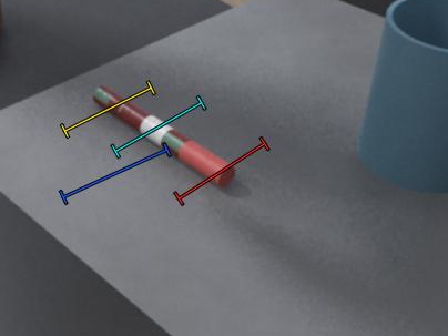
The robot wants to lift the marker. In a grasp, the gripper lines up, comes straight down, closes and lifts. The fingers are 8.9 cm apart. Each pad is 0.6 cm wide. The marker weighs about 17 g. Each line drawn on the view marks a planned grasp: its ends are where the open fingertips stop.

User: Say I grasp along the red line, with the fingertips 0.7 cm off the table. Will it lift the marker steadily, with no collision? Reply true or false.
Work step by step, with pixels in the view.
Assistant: Open fingertips: [178, 198] and [264, 143]
Way in: clear.
The fingers overlap it by 0.9 cm from their tips.
Width at the pads: 1.5 cm
Once gripped, the pads press on it head-on.
Weight: about 17 g
Center of mass: [159, 132], 6.2 cm horizontally from the middle of where it's gripped
The pads can hold that.
Answer: true
